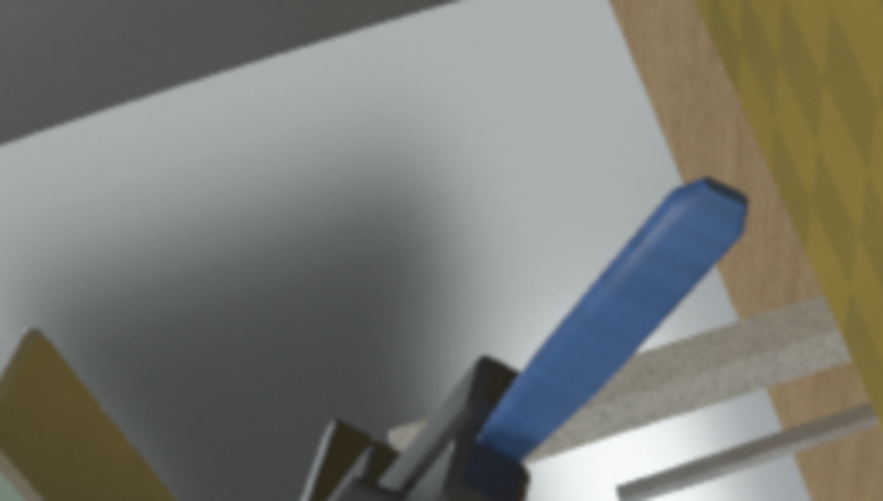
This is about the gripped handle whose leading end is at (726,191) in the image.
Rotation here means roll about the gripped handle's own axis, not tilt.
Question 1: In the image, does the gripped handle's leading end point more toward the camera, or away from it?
Toward
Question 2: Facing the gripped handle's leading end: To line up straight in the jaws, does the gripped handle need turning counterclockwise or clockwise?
Clockwise
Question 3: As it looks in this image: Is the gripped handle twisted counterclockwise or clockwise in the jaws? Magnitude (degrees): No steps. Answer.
8.3 degrees counterclockwise
